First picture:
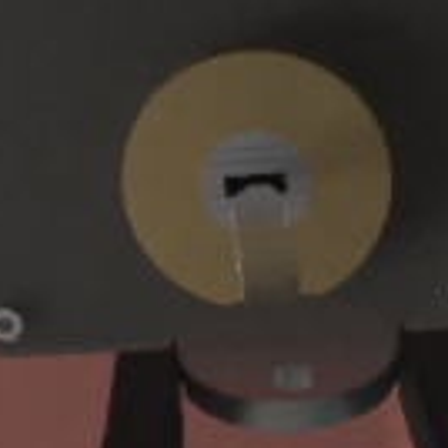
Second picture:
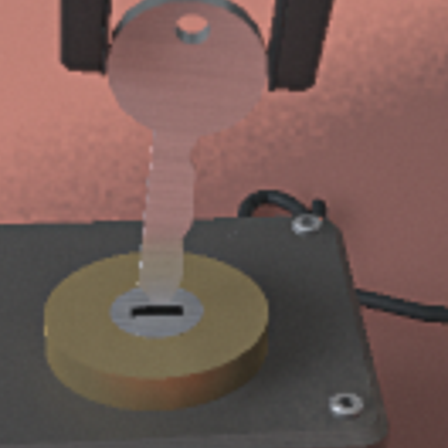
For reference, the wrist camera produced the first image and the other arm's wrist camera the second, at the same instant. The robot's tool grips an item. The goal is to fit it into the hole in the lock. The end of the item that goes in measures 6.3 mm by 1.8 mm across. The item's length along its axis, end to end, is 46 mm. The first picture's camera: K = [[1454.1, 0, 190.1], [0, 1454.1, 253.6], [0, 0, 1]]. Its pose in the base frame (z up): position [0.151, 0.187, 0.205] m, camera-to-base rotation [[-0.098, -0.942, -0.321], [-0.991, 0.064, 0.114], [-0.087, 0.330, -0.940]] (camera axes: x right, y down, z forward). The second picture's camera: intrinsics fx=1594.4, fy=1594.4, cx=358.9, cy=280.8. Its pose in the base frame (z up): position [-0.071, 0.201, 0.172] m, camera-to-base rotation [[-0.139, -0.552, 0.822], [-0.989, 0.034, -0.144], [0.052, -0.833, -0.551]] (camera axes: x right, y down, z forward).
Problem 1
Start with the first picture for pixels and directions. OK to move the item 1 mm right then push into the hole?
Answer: Not yet. That move goes the wrong way. Tilt the item's rear end 7° left and 5° closer to the camera, pivoting on its tip. Shift the item 1 mm left. Then slide it straight in.
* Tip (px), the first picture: [259, 192]
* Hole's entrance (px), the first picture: [255, 184]
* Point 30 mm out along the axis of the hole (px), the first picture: [240, 278]
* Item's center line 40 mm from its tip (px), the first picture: [291, 377]
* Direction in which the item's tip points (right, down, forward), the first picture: [-0.02, -0.43, 0.90]
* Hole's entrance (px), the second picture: [156, 310]
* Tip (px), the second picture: [160, 299]
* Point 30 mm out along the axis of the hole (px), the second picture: [152, 110]
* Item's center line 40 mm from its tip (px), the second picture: [190, 41]
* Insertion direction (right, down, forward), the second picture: [-0.05, 0.83, 0.55]
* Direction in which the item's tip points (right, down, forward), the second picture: [-0.17, 0.76, 0.62]
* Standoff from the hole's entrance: 2 mm
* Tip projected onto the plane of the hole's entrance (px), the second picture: [160, 312]
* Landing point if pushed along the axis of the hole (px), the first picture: [260, 187]
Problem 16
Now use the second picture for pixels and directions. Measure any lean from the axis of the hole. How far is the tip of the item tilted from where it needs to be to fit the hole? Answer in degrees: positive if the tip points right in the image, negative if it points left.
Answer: -6°
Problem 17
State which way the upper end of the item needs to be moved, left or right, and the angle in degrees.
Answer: Left, 6 degrees
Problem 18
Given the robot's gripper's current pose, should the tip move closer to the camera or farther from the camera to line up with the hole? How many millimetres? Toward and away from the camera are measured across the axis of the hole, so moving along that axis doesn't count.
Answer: 0 mm
